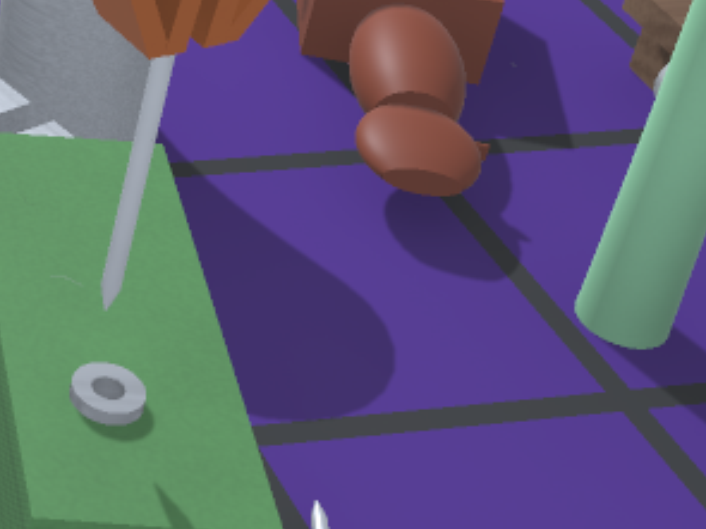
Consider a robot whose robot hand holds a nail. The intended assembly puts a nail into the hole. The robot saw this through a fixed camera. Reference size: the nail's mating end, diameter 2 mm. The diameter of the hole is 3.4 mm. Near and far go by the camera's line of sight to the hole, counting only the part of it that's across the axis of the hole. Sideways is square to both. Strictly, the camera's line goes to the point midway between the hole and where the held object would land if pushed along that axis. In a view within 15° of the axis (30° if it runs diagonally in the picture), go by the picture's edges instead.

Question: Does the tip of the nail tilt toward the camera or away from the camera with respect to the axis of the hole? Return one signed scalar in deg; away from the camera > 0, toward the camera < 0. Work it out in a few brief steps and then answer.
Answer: If it were straight, the nail would be seen about 52° from end-on
It's seen about 52° from end-on
Its top leans 52 - 52 = 0°
=> 0
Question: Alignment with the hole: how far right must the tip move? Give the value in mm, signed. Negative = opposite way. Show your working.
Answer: Tip at (105, 309), hole at (109, 387)
Gap along the axis ≈ 8.3 mm
Pushed straight in, it lands at (92, 369)
Its miss has a component of 20.2 px left
Scale that way ≈ 9.84 px/mm
Offset = 20.2 / 9.84 = 2.1 mm
=> 2.1
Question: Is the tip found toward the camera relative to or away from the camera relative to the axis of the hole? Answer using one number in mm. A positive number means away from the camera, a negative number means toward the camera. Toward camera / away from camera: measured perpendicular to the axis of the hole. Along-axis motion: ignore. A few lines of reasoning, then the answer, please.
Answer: Tip at (105, 309), hole at (109, 387)
Gap along the axis ≈ 8.3 mm
Pushed straight in, it lands at (92, 369)
Its miss has a component of 13.0 px away from the camera
Scale that way ≈ 6.16 px/mm
Offset = 13.0 / 6.16 = 2.1 mm
=> 2.1
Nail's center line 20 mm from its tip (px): (141, 154)
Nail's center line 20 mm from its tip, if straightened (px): (139, 154)
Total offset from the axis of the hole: 2.9 mm
